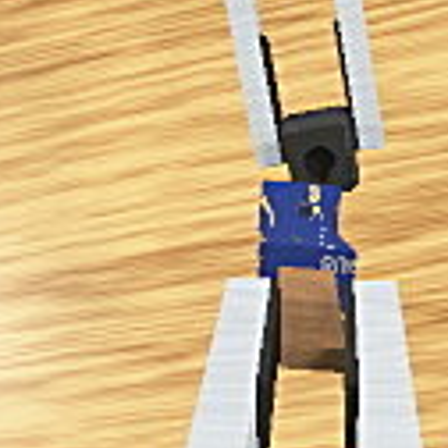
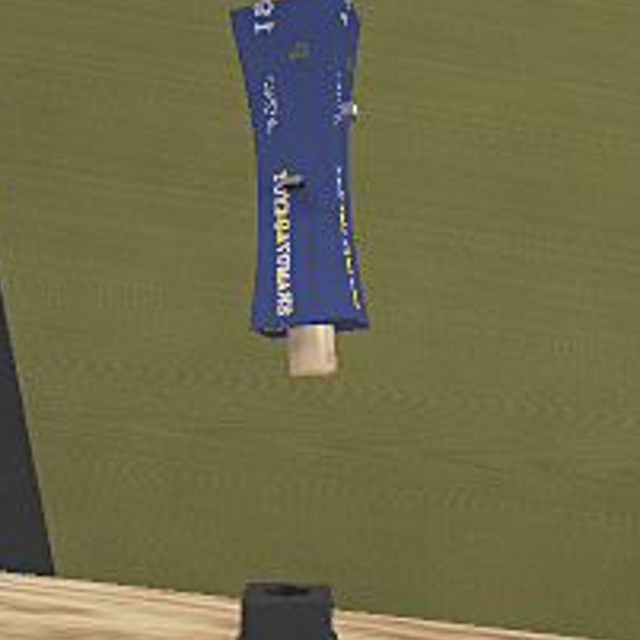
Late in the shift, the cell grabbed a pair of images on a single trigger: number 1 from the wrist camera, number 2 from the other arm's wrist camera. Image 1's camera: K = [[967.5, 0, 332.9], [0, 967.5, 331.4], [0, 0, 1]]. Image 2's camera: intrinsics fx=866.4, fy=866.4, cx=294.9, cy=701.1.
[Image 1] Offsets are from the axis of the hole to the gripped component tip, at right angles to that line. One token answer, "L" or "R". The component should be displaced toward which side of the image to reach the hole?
R
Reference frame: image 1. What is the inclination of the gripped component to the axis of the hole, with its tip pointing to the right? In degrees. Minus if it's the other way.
-4.0
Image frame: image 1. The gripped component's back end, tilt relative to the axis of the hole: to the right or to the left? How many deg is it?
Right, 4.0°
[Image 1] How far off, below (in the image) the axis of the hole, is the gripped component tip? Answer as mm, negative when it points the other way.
1.5
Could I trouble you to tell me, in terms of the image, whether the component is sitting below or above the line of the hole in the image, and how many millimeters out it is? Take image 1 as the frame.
Below, 1.5 mm
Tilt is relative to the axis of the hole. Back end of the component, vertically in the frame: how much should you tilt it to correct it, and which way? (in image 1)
2.0°, up
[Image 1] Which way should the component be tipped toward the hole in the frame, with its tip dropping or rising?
dropping
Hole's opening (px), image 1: (319,162)
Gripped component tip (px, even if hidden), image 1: (298,201)
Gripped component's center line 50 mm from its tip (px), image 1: (305,275)
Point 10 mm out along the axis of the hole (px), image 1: (318,170)
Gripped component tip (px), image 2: (312,373)
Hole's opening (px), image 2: (287,591)
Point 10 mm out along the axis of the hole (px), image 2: (287,536)
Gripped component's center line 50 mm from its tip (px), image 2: (296,32)
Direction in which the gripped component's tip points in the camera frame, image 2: [0.05, 0.97, 0.25]
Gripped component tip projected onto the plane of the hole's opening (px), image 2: (310,591)
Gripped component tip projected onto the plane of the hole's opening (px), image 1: (305,168)
